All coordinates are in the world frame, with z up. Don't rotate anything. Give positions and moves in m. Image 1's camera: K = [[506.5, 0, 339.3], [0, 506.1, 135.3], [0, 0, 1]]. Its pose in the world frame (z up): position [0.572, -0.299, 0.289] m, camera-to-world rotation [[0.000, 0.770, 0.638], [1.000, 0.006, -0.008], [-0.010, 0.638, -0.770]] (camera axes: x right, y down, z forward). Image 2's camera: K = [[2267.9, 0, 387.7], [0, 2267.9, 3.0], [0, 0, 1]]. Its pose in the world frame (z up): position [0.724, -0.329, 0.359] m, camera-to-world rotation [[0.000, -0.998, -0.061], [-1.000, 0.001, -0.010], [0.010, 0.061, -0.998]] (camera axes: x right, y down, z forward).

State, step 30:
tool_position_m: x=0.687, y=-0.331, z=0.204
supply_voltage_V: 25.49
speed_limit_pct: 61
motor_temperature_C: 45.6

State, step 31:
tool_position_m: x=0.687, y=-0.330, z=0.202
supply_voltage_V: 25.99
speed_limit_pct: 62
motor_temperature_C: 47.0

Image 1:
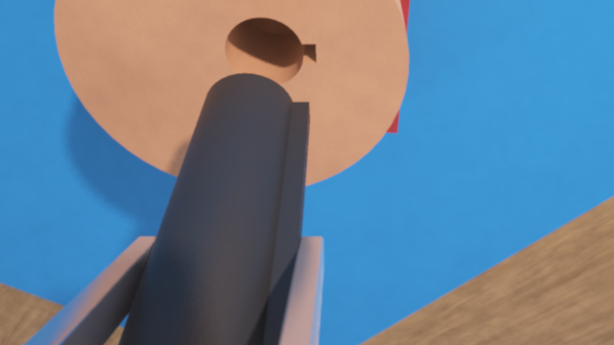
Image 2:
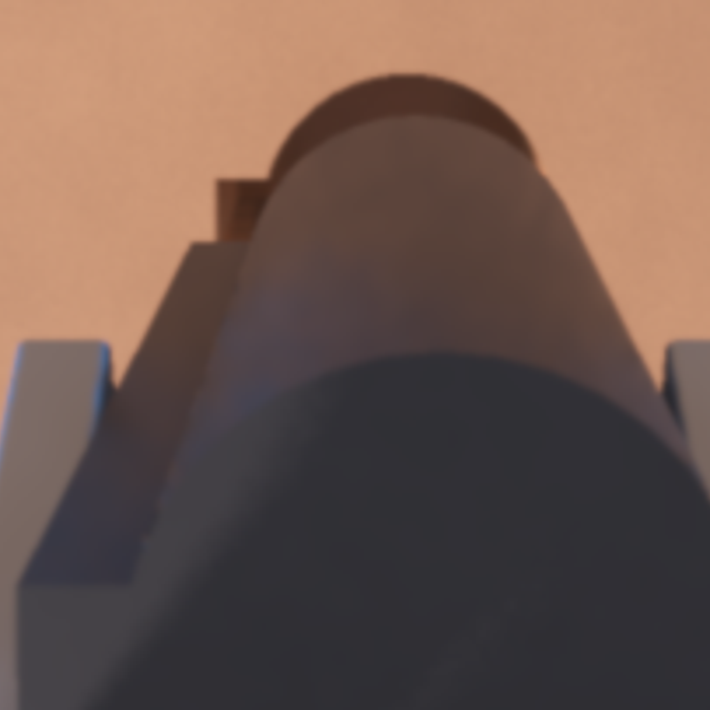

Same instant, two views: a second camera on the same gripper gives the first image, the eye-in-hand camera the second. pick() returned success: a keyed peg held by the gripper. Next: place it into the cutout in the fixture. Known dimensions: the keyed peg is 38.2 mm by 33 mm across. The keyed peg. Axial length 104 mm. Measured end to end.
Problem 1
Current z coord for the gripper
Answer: 0.202 m
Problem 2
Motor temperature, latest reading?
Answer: 47.0 C
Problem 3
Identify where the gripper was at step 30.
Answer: x=0.687, y=-0.331, z=0.204
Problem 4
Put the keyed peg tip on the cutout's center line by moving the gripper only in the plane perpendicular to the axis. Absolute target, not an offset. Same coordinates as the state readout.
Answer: x=0.687, y=-0.330, z=0.202
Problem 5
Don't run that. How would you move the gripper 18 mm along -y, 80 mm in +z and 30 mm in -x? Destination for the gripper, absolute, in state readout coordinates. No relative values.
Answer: x=0.657, y=-0.348, z=0.282
